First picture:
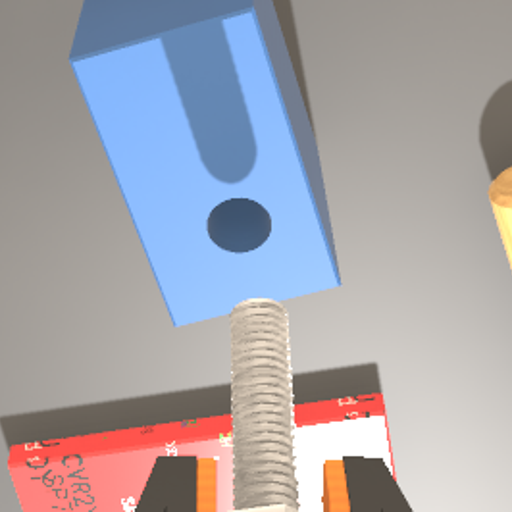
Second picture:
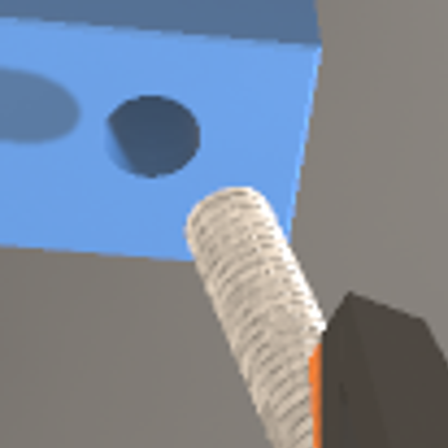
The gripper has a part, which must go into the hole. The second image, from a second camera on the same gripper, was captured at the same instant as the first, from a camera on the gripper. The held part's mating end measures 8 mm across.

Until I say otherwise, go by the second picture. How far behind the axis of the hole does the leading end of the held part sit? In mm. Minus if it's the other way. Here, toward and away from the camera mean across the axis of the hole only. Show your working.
The second picture: leading end at (226, 218), hole at (151, 137)
The first picture: leading end at (258, 313), hole at (239, 225)
Let g be the gap along the axis, d the offset away from the second picture's camera, and s the offset to the right in the second picture
s ≈ 6.7 mm
In the second picture it looks 7.0 mm out along the axis: 0.58 g + 0.82 d - 0.03 s = 7.0
In the first picture it looks 2.2 mm across the axis (right is positive): -0.93 d + 0.37 s = 2.2
Solving: g = 12.0 mm, d = 0.3 mm
=> 0.3
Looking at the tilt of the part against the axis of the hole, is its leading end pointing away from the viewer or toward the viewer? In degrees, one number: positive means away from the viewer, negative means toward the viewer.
-8
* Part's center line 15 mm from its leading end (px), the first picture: (262, 415)
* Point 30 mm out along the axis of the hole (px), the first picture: (245, 366)
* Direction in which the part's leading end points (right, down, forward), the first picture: [0.00, -0.68, 0.74]
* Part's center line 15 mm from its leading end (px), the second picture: (284, 347)
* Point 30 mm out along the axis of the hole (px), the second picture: (148, 362)
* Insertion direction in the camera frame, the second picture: [-0.03, -0.40, 0.92]
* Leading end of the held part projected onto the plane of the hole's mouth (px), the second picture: (222, 138)
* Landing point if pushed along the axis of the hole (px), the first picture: (255, 262)
